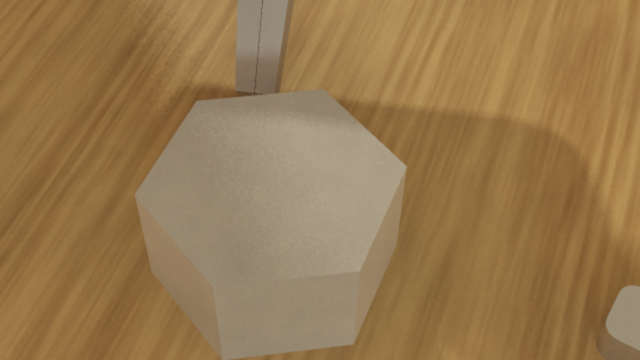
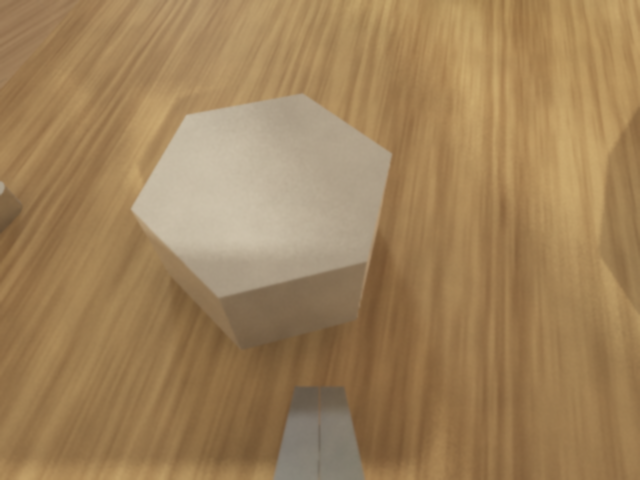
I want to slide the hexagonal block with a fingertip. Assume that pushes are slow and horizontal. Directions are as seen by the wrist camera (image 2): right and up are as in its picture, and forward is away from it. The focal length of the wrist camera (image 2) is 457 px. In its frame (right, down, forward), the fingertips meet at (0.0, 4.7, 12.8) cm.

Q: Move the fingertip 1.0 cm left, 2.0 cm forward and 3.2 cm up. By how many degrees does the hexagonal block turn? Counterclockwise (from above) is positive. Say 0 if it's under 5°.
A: 0
